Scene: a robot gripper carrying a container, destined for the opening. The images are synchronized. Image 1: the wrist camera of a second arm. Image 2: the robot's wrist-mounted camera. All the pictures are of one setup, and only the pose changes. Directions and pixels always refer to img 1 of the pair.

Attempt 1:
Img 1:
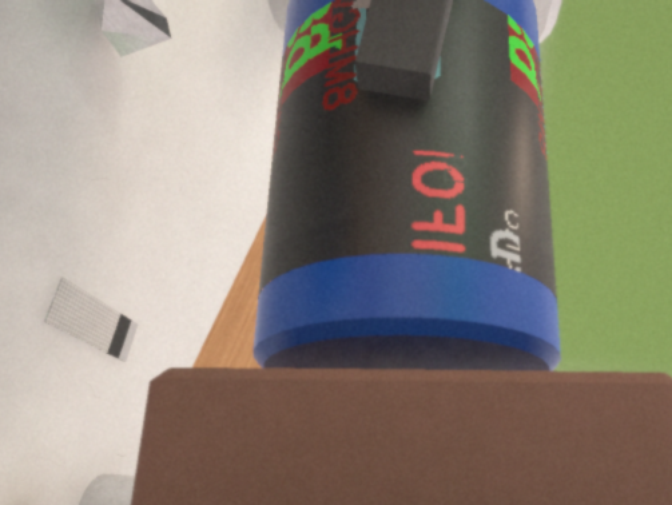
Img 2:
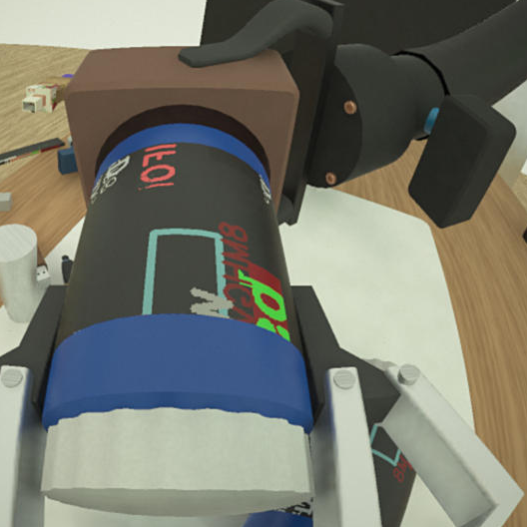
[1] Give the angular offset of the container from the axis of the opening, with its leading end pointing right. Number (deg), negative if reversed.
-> 0
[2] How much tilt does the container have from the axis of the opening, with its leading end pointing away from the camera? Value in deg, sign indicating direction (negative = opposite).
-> 0
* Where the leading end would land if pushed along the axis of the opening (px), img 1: [406, 411]

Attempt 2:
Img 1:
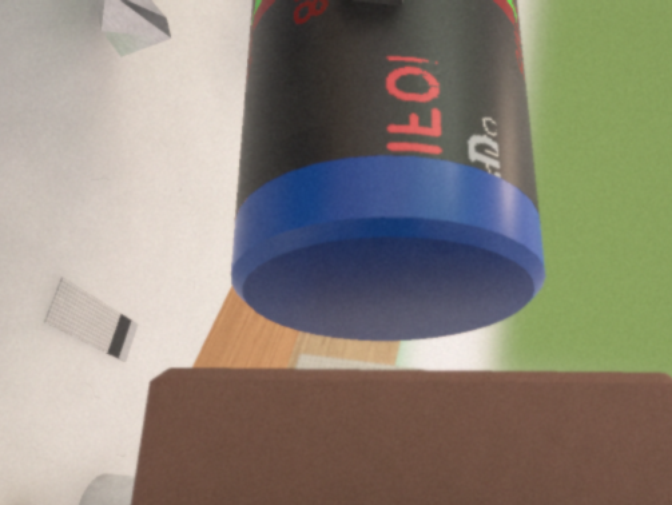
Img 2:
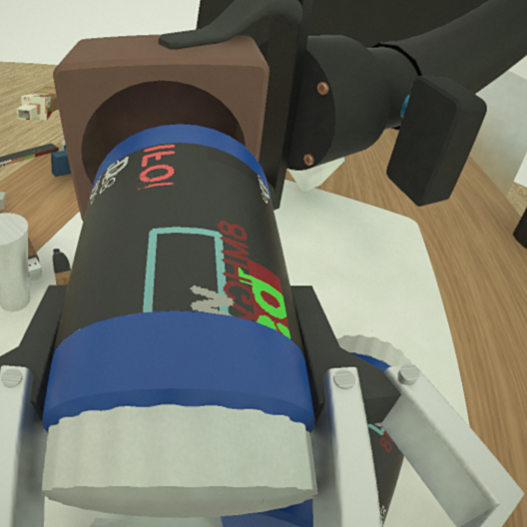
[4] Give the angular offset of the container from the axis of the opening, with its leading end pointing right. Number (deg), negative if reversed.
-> 2
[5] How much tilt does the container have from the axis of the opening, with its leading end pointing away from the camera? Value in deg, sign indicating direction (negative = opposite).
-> 0
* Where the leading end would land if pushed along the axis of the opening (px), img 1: [387, 405]

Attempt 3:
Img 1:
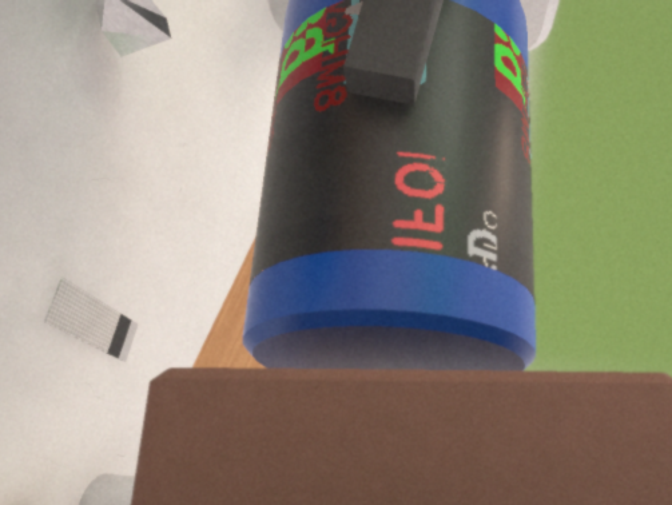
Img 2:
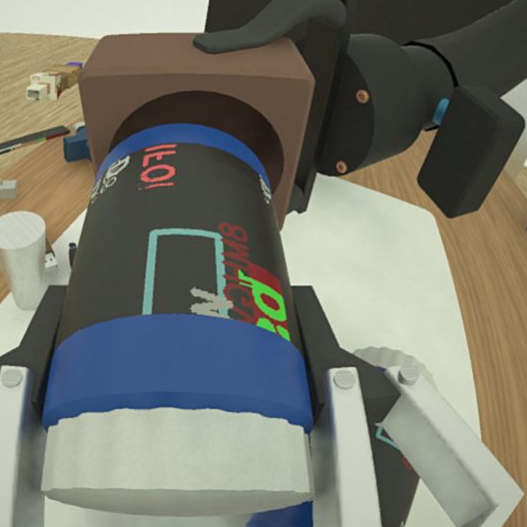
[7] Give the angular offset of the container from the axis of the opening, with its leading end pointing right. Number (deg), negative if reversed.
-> -2
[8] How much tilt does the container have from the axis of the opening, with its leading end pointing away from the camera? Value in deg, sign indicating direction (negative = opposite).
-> 0
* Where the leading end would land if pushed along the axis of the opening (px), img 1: [388, 415]

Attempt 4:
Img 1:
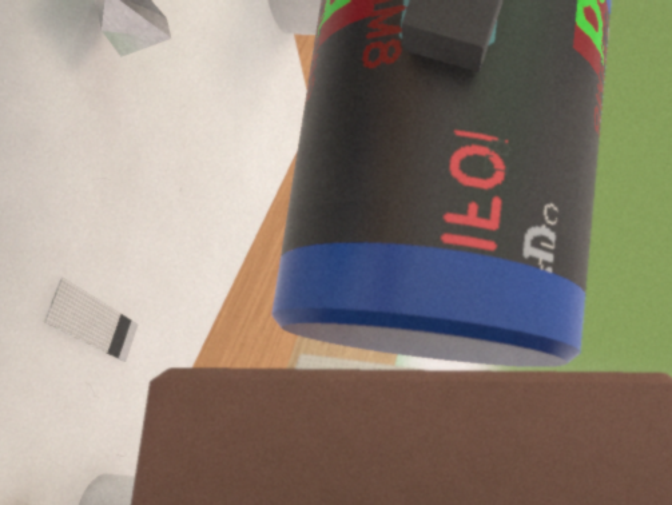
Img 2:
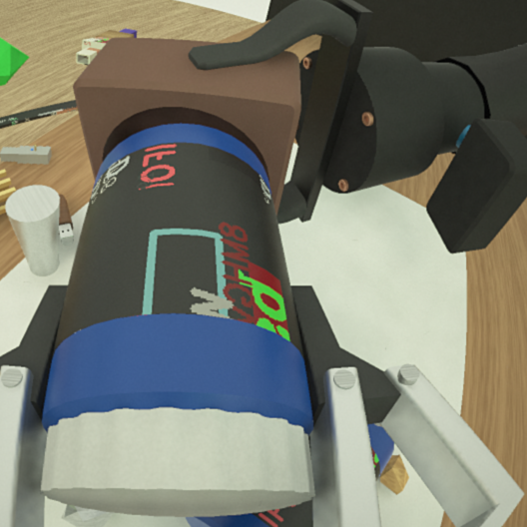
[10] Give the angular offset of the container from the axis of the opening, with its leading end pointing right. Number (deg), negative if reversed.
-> -7
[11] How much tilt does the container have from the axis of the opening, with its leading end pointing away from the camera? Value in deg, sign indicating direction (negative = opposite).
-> 11
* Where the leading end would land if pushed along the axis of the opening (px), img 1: [422, 410]
